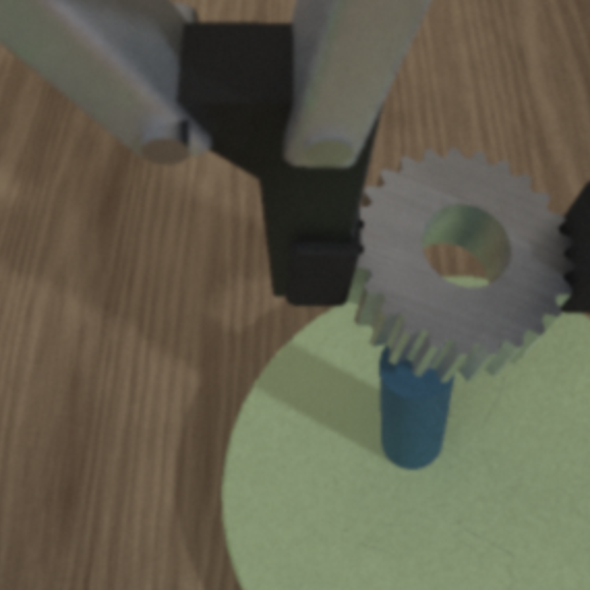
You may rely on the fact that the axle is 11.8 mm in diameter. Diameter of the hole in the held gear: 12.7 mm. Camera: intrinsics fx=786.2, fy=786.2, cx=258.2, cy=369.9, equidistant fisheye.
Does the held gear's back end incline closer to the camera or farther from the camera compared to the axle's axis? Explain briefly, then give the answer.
Bottom at (447, 281)
10 mm back along its center line: (463, 251)
If it were straight, that would be at (451, 242)
The difference has a component of 7.0 px closer to the camera
At about 5.88 px/mm, that's 7.0 / 5.88 = 1.2 mm
Its back end leans asin(1.2 / 10) = 7° that way, so its bottom points farther from the camera
Final answer: closer

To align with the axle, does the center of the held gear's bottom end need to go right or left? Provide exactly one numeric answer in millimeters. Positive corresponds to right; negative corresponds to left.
-3.5

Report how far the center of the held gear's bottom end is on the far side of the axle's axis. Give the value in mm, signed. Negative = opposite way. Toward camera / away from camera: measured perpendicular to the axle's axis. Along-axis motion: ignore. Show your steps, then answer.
Bottom at (447, 281), axle at (417, 364)
Gap along the axis ≈ 7.9 mm
Pushed straight on, it lands at (445, 307)
Its miss has a component of 58.6 px farther from the camera
Scale that way ≈ 5.66 px/mm
Offset = 58.6 / 5.66 = 10.4 mm
Final answer: 10.4

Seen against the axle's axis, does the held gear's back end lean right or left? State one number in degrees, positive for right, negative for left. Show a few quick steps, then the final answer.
Bottom at (447, 281)
10 mm back along its center line: (463, 251)
If it were straight, that would be at (451, 242)
The difference has a component of 12.4 px right
At about 7.18 px/mm, that's 12.4 / 7.18 = 1.7 mm
Its back end leans asin(1.7 / 10) = 10° that way, so its bottom points left
Final answer: 10
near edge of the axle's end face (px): (413, 399)
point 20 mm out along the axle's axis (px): (421, 295)
